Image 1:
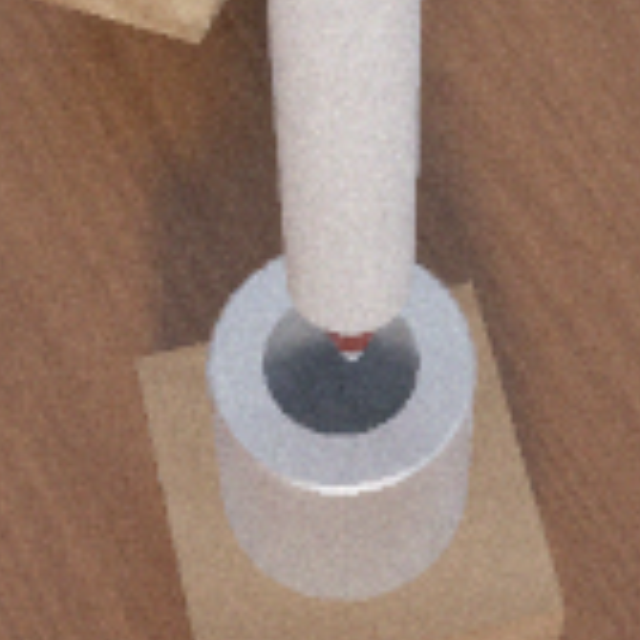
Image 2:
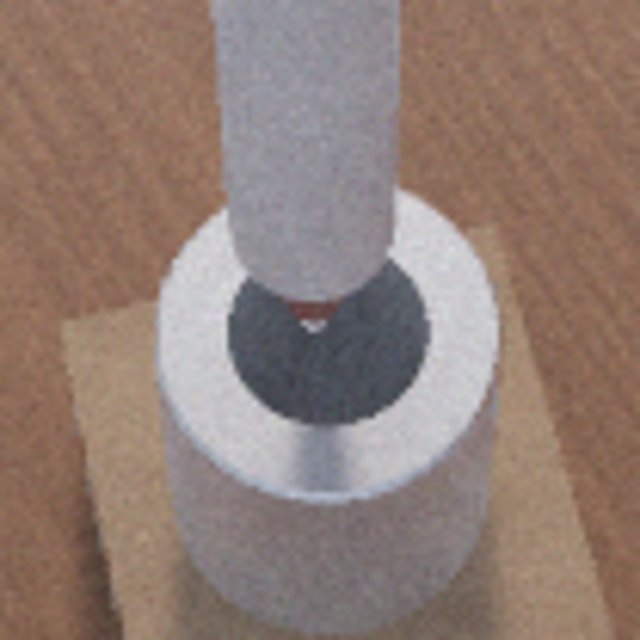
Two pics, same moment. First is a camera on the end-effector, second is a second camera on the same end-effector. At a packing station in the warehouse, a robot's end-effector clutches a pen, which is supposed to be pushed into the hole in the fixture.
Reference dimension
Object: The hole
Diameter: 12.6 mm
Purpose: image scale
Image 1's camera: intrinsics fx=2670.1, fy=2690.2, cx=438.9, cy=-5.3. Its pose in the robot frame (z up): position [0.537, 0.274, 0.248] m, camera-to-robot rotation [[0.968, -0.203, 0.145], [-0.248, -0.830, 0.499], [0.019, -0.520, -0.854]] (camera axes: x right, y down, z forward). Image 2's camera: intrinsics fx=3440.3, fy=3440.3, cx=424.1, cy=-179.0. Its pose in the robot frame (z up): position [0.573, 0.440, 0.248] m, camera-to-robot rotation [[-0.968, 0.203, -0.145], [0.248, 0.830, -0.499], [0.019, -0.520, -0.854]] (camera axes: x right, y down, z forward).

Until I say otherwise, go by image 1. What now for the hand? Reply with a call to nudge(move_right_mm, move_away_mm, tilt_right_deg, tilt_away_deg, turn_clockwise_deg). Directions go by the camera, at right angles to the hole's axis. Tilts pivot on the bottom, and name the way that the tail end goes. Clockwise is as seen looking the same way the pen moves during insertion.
nudge(-0.8, -0.1, 0, 0, 0)
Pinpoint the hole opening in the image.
(341, 362)
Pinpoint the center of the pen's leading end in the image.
(351, 355)
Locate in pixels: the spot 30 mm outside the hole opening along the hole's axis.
(336, 189)
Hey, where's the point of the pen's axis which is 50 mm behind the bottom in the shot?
(345, 35)
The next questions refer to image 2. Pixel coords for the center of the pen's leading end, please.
(314, 325)
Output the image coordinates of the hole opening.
(328, 331)
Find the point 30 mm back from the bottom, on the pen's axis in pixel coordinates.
(309, 106)
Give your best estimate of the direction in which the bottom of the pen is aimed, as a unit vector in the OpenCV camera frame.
[-0.02, 0.52, 0.85]
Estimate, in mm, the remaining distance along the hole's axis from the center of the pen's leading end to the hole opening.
1 mm
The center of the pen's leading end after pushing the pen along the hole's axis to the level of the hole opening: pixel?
(314, 332)
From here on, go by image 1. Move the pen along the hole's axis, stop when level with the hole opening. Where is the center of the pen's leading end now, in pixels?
(351, 361)
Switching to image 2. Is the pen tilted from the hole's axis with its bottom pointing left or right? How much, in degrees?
0°
